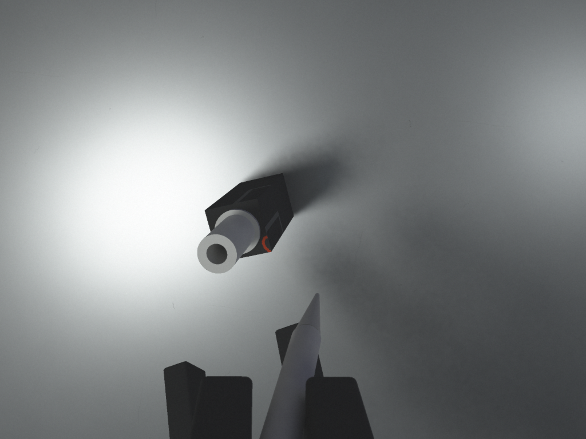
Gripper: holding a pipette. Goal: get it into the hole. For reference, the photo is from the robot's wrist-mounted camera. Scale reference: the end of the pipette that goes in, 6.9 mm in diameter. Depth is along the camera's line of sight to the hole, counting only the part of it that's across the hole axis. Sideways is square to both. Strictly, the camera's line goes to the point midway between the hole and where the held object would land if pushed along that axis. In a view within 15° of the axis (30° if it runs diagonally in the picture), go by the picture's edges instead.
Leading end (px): [317, 295]
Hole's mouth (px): [216, 254]
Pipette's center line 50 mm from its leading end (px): [296, 375]
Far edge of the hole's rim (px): [211, 262]
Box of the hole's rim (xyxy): [206, 243, 227, 264]
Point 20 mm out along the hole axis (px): [200, 271]
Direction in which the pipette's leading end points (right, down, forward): [0.13, -0.24, 0.96]
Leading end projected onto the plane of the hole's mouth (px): [326, 264]
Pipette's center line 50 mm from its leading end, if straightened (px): [292, 374]
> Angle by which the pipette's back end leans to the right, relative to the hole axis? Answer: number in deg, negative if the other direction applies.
1
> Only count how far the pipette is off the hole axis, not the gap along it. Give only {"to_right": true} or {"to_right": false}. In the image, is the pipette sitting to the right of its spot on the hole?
{"to_right": true}
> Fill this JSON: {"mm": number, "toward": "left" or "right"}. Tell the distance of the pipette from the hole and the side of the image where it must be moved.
{"mm": 34.3, "toward": "left"}
